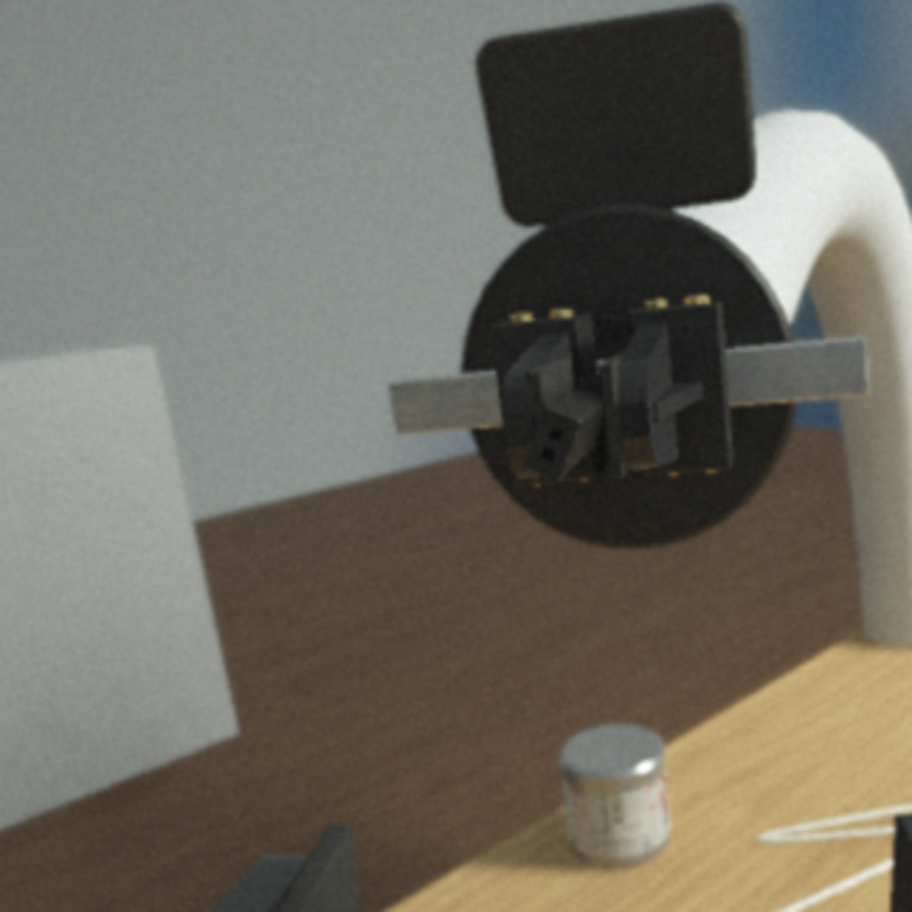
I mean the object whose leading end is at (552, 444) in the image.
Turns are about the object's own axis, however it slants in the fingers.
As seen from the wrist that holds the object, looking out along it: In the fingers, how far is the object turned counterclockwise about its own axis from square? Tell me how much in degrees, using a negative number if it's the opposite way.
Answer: +26
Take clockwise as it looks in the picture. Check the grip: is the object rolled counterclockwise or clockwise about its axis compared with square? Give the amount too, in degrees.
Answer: 26 deg clockwise
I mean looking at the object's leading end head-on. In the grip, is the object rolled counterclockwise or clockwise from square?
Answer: clockwise
